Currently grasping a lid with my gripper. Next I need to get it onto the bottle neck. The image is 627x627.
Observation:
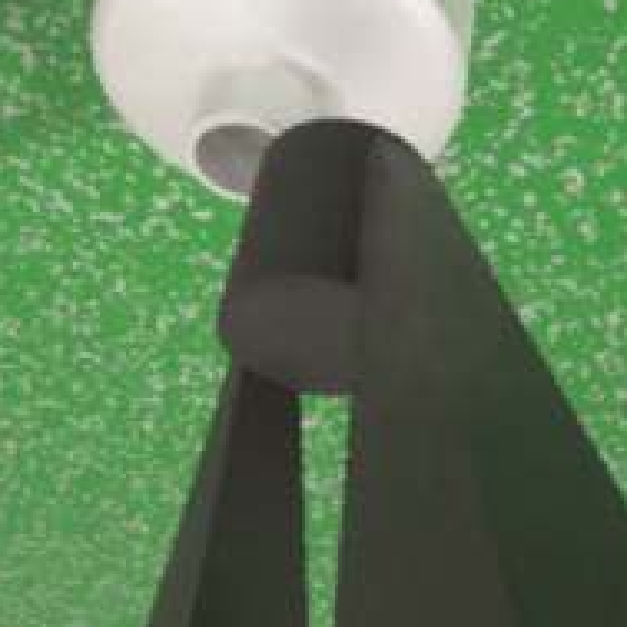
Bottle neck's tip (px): (245, 161)
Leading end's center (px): (346, 181)
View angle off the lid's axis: 46°
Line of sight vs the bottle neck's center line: 48°
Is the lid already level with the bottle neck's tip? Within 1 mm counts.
No
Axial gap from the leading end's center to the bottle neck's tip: 7 mm
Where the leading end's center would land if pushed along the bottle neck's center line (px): (354, 144)
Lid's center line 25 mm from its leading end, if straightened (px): (310, 338)
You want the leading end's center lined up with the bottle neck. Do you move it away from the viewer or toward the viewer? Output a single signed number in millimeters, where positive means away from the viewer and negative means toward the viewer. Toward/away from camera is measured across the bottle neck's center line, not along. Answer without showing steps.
9
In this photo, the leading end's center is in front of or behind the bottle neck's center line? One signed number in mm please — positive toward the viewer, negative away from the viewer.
9
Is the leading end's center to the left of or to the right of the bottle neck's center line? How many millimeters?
Right, 14 mm
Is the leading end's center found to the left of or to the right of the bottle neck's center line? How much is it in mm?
Right, 14 mm
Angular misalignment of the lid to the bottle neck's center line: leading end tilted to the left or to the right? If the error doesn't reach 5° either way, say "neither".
neither
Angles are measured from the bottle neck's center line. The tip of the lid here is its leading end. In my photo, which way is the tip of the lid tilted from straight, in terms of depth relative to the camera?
Away from the camera
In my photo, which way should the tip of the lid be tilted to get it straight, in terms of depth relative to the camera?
Toward the camera
